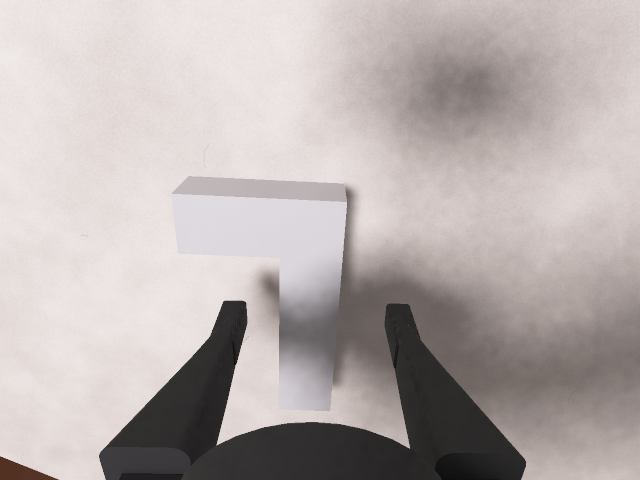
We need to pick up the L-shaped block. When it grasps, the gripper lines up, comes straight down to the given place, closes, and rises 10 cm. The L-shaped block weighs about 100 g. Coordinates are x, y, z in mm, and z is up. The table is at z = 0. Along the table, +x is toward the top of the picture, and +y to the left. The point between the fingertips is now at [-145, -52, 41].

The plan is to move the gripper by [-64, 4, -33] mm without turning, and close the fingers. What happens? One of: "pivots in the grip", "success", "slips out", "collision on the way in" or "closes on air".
success

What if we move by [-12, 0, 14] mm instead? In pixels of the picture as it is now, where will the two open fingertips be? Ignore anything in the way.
[243, 357] and [387, 359]

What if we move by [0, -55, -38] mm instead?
[368, 268] and [483, 270]

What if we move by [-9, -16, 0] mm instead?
[285, 330] and [420, 332]

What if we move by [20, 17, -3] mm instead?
[203, 267] and [345, 270]
